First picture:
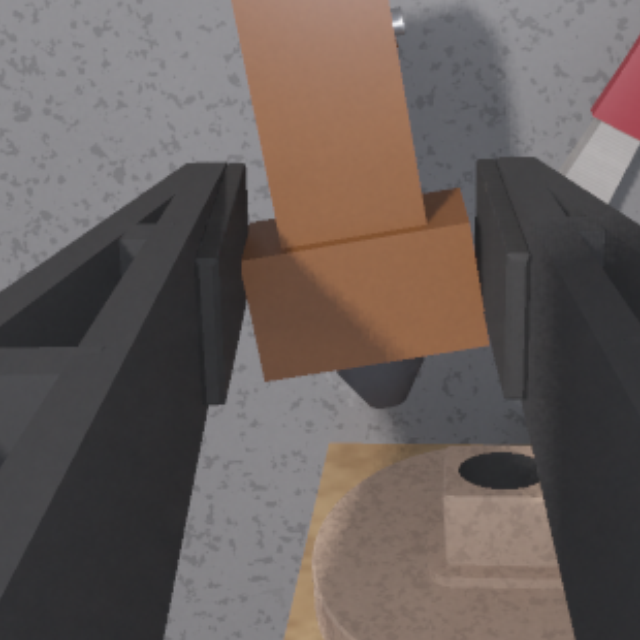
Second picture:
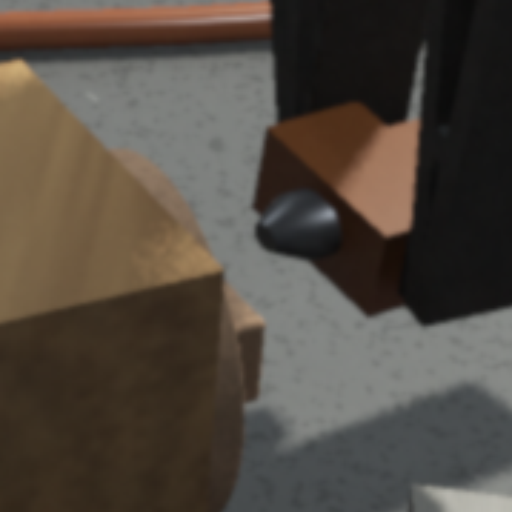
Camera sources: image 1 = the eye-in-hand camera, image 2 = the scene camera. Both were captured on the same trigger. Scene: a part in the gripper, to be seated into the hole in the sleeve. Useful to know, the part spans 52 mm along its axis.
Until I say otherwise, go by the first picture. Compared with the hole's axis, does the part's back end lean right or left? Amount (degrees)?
Left, 7 degrees

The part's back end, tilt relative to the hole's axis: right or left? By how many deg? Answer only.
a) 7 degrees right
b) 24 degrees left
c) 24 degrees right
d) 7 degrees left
d

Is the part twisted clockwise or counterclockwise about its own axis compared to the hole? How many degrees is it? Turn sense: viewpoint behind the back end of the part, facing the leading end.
Counterclockwise, 6 degrees

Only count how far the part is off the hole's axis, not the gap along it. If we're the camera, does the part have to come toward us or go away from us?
away from us

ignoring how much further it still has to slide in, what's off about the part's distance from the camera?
it's too close

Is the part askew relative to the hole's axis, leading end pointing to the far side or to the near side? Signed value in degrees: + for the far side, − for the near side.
-1
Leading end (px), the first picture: [387, 400]
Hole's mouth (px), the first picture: [502, 470]
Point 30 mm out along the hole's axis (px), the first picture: [496, 215]
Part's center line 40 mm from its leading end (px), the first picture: [319, 37]
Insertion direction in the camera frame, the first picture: [0.05, 0.97, 0.25]
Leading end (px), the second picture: [264, 237]
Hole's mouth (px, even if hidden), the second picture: [235, 331]
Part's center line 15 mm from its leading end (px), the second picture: [371, 205]
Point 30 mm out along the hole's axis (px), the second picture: [470, 274]
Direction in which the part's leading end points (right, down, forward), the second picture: [-0.84, 0.32, -0.44]
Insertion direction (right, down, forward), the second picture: [-0.90, 0.27, -0.35]
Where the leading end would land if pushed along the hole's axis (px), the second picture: [184, 256]
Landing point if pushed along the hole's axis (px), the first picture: [391, 483]

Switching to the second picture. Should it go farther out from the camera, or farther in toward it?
Farther in toward the camera, 8.3 mm.

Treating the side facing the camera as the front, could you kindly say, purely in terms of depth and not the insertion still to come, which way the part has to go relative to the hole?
Toward the front
